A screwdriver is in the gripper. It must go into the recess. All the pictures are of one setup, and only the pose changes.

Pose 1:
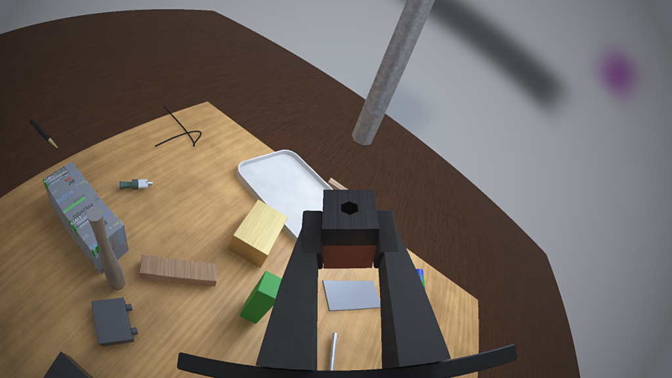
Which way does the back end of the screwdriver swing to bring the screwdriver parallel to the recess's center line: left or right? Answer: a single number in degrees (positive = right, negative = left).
-17.9
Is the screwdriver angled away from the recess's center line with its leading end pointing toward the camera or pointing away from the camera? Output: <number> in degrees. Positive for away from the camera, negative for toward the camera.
-3.4
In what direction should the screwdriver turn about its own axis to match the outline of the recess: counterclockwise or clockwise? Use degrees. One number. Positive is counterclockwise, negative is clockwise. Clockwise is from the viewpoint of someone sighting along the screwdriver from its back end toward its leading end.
-6.9
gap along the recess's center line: 25.9 mm

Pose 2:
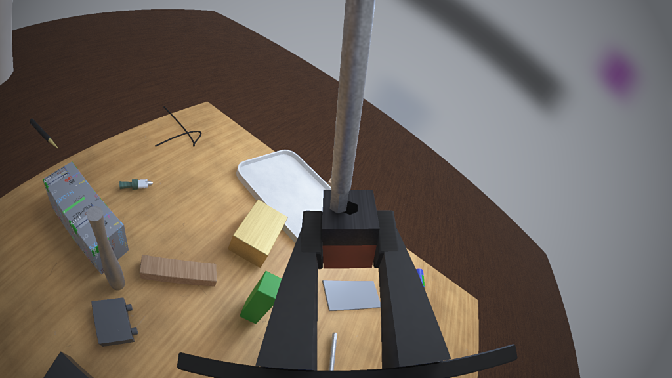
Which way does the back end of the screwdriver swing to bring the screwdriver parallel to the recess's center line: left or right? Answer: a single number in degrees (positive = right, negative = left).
-3.8
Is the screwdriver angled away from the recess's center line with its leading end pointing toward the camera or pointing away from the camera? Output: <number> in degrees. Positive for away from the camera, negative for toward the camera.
+3.4
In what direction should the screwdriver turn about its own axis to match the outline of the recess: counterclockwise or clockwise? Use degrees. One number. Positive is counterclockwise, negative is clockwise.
+7.1
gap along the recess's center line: 0.4 mm

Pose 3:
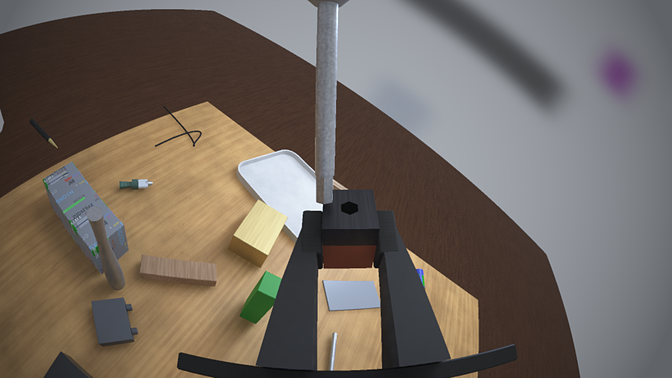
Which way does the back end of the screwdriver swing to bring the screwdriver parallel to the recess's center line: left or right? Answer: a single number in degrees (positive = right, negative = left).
-0.7
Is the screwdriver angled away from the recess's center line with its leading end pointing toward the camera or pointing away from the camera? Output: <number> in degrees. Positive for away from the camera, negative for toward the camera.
-20.0
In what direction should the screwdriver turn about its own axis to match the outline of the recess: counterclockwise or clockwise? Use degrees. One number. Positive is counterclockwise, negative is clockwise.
+2.1
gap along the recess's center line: 2.1 mm

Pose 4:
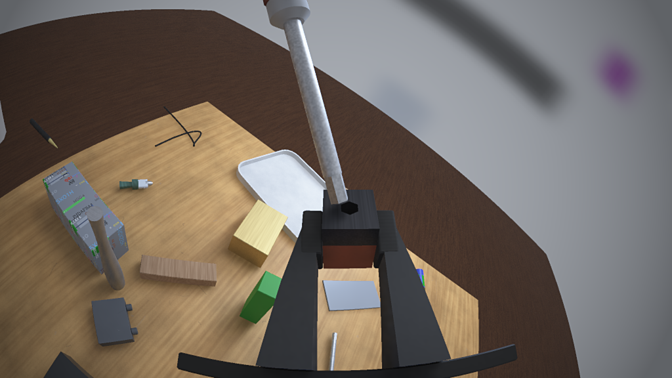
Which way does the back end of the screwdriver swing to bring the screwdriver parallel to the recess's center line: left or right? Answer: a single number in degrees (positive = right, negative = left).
+16.7
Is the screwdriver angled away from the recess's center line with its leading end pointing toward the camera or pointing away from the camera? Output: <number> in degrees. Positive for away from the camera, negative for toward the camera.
-30.0
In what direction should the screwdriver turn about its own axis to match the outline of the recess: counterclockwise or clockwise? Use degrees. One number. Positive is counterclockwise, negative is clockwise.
+4.3
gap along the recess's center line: 2.6 mm

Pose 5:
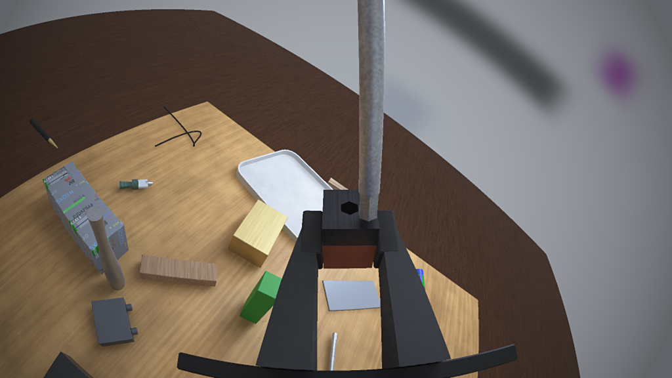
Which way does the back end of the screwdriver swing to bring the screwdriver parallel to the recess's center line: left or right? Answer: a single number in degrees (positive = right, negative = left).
+3.1
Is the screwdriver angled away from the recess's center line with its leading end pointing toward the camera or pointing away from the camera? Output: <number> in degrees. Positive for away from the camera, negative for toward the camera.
-6.8
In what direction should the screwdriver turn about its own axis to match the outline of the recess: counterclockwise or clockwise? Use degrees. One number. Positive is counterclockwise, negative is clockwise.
+2.8
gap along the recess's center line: 2.0 mm

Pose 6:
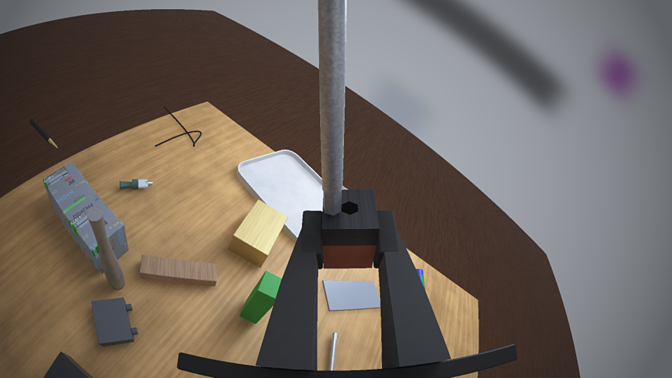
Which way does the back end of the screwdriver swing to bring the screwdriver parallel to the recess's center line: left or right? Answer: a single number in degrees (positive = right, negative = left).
0.0
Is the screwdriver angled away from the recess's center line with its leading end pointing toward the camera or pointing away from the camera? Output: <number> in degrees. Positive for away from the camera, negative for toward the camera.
0.0
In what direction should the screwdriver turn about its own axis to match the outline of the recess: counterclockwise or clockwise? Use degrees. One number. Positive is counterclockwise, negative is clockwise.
-9.4
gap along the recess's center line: 0.5 mm

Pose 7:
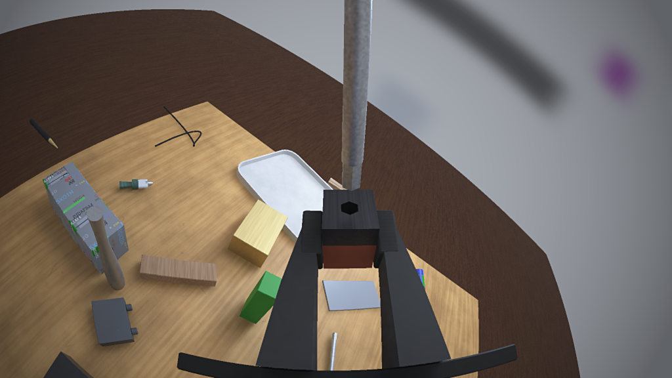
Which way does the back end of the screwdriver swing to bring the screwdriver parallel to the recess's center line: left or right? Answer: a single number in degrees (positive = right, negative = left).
0.0
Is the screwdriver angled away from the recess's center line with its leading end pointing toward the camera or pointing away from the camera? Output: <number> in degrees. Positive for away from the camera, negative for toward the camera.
0.0
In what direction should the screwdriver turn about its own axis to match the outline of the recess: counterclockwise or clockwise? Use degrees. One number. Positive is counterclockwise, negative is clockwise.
0.0
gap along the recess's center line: 10.4 mm

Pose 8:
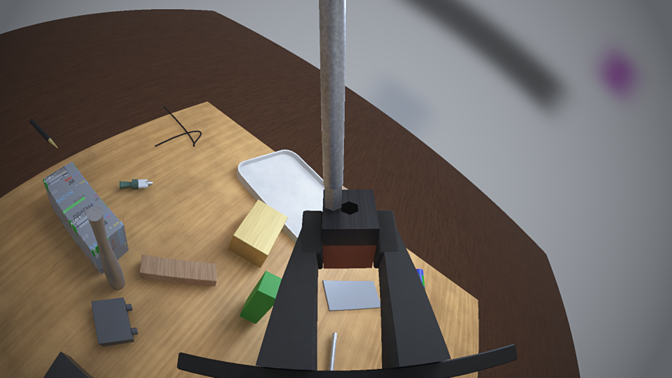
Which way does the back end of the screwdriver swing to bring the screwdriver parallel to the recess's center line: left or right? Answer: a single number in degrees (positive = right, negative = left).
+0.4
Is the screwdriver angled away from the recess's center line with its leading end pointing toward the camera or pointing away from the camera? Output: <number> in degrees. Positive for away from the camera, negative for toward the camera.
-1.9
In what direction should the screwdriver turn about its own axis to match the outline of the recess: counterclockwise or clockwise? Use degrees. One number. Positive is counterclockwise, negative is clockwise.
-1.1
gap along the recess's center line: 0.2 mm
